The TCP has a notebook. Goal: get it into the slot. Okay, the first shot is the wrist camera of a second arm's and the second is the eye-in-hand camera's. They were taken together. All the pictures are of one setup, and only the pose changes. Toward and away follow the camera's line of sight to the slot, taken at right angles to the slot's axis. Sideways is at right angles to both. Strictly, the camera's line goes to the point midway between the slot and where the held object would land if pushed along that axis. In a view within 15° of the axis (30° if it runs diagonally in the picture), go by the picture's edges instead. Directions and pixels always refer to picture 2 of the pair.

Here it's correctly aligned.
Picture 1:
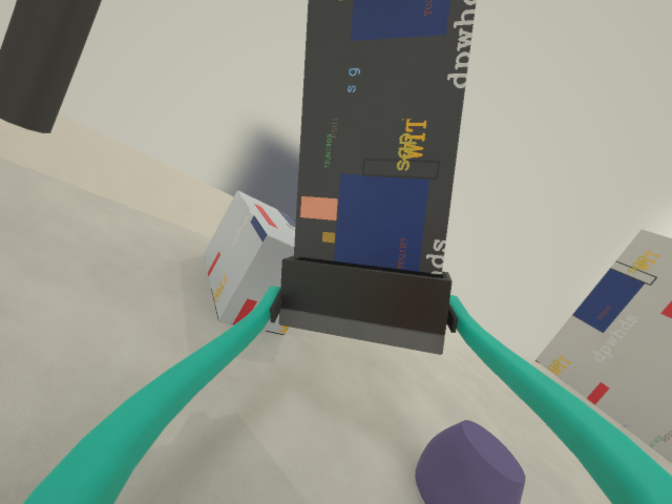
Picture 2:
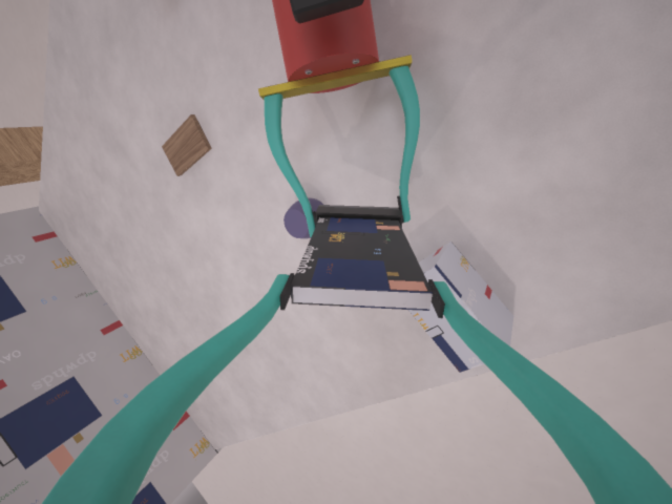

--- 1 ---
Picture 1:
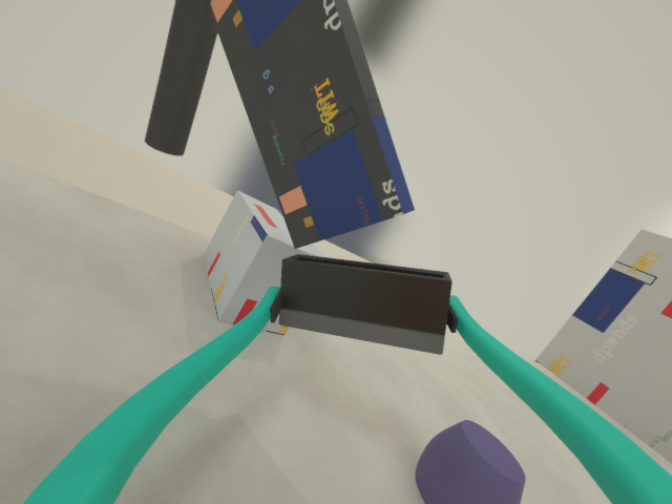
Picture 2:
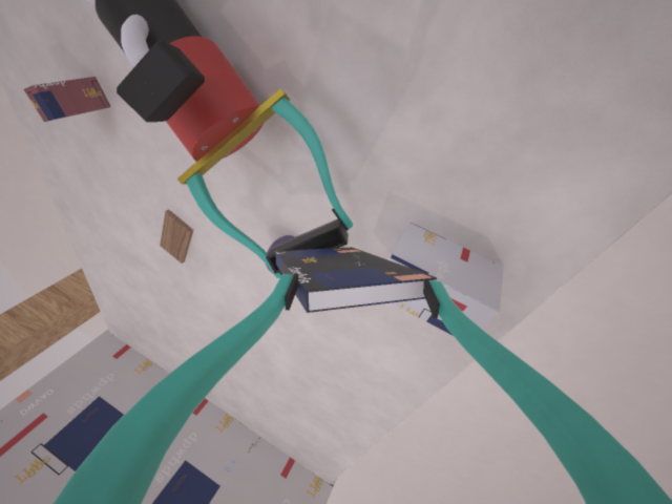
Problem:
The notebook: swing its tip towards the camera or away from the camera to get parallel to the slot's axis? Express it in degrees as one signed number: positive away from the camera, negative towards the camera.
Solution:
-19
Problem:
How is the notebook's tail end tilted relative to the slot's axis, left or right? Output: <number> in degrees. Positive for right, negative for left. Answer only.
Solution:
14
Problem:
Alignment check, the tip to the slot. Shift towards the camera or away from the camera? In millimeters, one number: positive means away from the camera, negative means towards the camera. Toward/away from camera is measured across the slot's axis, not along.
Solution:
5.1
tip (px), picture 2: [315, 255]
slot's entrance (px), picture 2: [305, 251]
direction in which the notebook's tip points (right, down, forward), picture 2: [-0.29, -0.13, 0.95]

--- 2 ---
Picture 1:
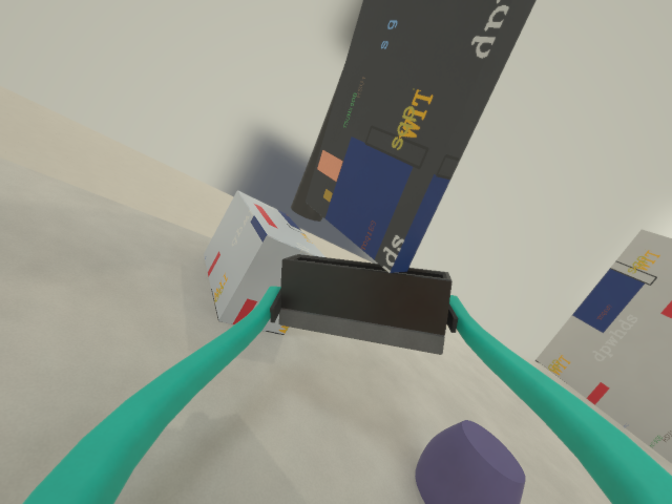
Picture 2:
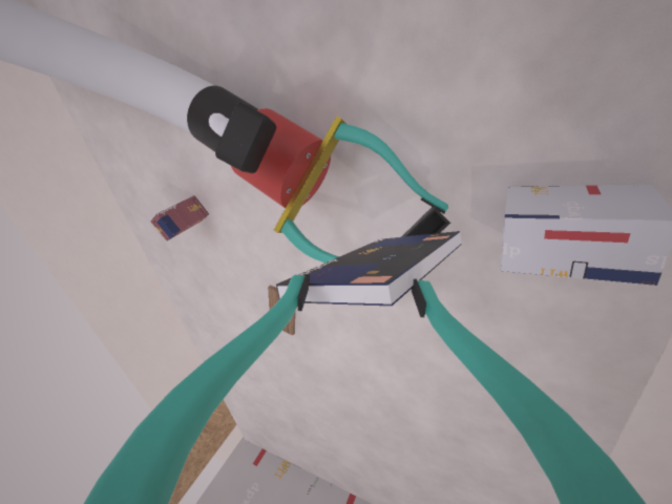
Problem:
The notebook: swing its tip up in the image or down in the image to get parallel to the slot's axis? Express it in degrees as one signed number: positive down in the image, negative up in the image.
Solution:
5
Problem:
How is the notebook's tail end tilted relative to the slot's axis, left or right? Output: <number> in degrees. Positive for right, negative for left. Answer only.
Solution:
-21
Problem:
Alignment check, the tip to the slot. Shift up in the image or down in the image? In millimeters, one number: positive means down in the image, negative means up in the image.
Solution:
5.8
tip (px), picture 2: [417, 241]
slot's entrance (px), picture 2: [410, 246]
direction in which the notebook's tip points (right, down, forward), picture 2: [0.55, -0.22, 0.80]

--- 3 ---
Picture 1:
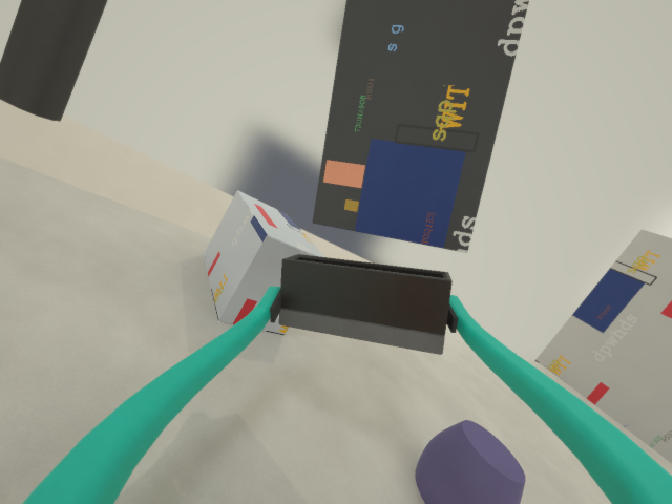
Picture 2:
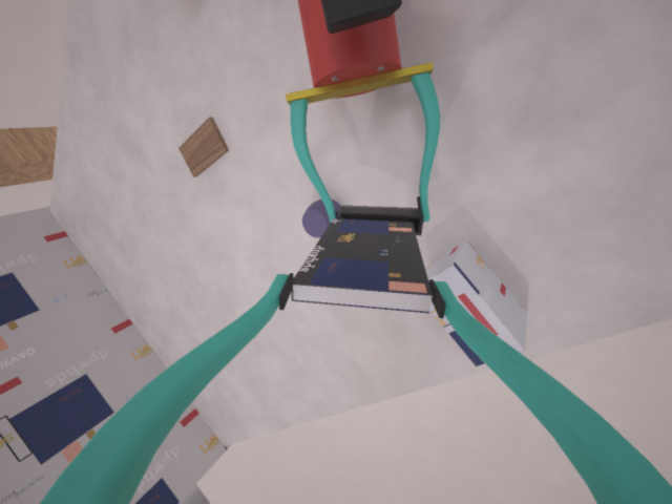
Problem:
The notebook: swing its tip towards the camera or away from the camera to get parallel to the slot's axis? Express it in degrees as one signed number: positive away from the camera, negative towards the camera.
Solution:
-2
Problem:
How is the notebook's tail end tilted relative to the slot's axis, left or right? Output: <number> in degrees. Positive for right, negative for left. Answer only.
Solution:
-5
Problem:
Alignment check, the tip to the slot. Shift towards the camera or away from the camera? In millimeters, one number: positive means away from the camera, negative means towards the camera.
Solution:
3.7
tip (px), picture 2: [372, 226]
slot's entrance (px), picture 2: [380, 224]
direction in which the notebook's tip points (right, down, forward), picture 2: [0.15, -0.34, 0.93]

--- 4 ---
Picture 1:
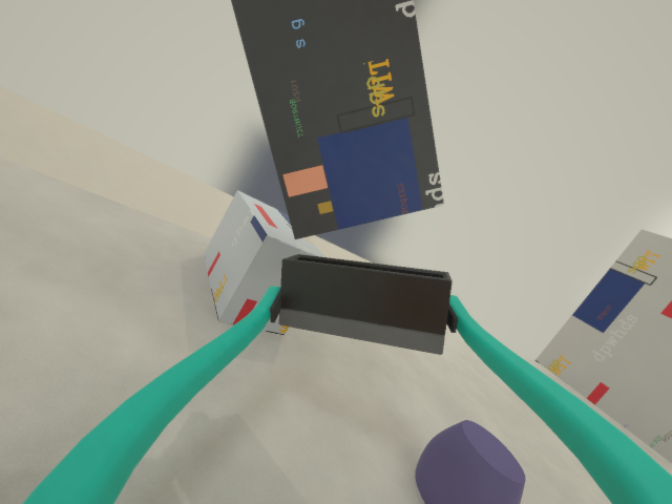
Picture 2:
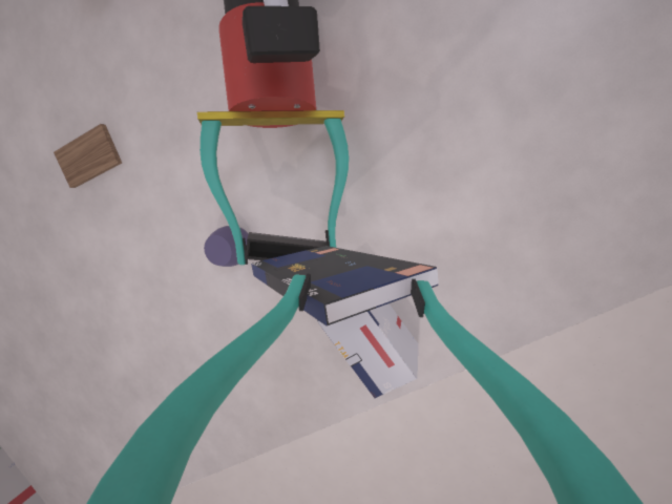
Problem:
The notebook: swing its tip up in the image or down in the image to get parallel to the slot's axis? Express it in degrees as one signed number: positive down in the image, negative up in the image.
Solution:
-7
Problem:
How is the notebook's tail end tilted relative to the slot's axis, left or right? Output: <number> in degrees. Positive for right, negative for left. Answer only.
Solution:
17
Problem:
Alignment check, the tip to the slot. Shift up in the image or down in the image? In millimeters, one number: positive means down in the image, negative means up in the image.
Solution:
-0.3
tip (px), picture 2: [291, 260]
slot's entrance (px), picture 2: [289, 253]
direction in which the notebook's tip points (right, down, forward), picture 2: [-0.47, -0.10, 0.87]

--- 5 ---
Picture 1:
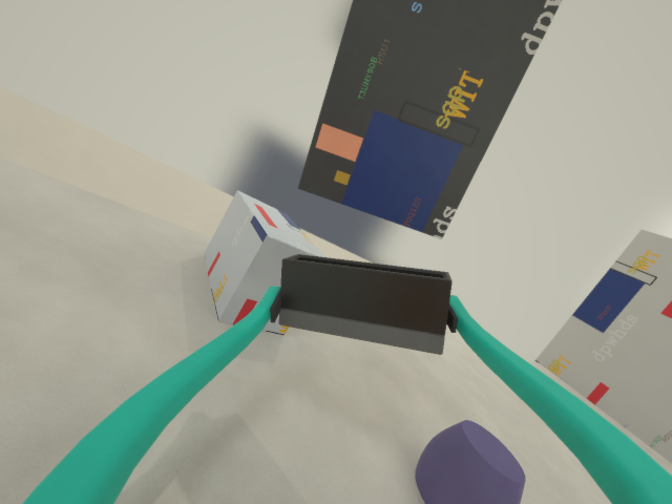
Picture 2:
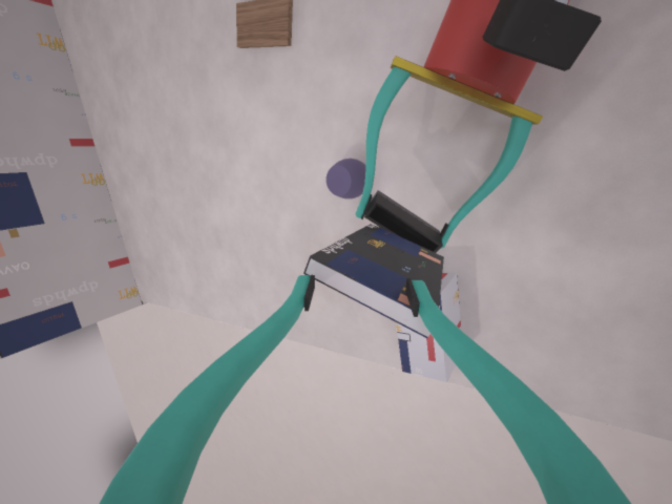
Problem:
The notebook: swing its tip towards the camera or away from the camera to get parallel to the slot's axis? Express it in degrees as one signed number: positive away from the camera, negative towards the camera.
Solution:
-19
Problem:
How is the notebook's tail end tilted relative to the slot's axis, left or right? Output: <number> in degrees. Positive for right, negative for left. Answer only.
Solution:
-8
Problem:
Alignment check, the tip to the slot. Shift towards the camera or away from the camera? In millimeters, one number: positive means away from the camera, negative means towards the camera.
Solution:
0.0
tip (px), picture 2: [403, 245]
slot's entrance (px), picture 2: [403, 231]
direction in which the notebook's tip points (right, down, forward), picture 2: [0.34, -0.21, 0.92]
